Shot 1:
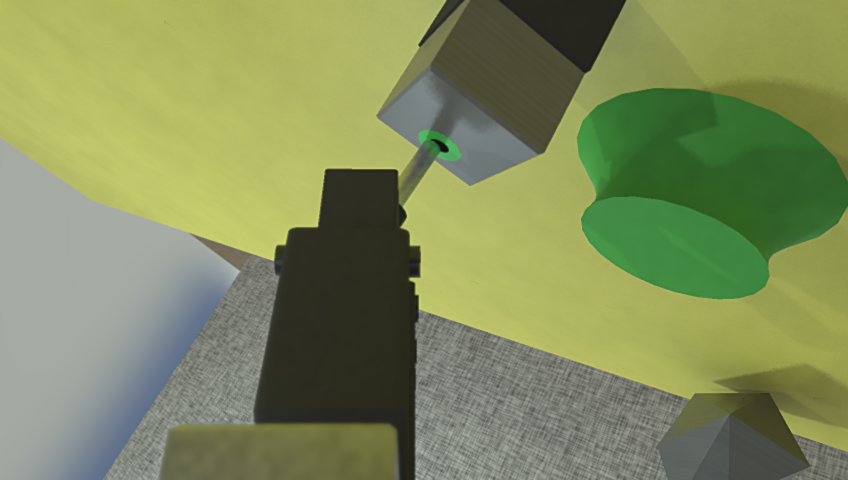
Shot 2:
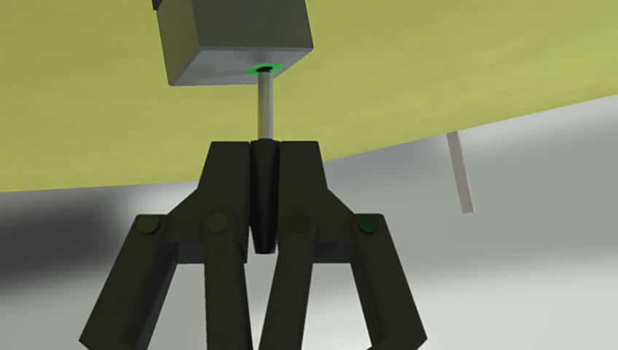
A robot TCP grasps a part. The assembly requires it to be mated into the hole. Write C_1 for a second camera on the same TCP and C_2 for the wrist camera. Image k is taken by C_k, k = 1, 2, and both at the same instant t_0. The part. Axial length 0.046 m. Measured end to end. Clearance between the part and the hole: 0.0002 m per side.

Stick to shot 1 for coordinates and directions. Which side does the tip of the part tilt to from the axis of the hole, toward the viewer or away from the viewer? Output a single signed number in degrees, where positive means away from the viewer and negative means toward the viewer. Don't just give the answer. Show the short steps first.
Tip at (433, 145)
10 mm back along its center line: (409, 179)
If it were straight, that would be at (410, 184)
The difference has a component of 3.2 px toward the viewer
At about 1.92 px/mm, that's 3.2 / 1.92 = 1.7 mm
Its back end leans asin(1.7 / 10) = 10° that way, so its tip points away from the viewer
Answer: 10
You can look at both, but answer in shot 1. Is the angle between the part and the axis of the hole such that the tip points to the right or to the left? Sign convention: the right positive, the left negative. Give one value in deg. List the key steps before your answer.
Tip at (433, 145)
10 mm back along its center line: (409, 179)
If it were straight, that would be at (410, 184)
The difference has a component of 3.0 px to the left
At about 5.04 px/mm, that's 3.0 / 5.04 = 0.6 mm
Its back end leans asin(0.6 / 10) = 3° that way, so its tip points to the right
Answer: 3
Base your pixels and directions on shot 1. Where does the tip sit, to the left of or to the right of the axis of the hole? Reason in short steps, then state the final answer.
Tip at (433, 145), hole at (439, 145)
Gap along the axis ≈ 0.4 mm
Pushed straight in, it lands at (433, 143)
Its miss has a component of 5.8 px to the left
Scale that way ≈ 4.89 px/mm
Offset = 5.8 / 4.89 = 1.2 mm
Answer: Left
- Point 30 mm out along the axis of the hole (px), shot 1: (367, 269)
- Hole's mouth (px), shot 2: (264, 69)
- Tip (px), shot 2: (265, 71)
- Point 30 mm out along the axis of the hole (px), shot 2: (285, 185)
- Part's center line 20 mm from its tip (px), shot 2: (265, 149)
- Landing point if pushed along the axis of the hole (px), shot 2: (265, 70)
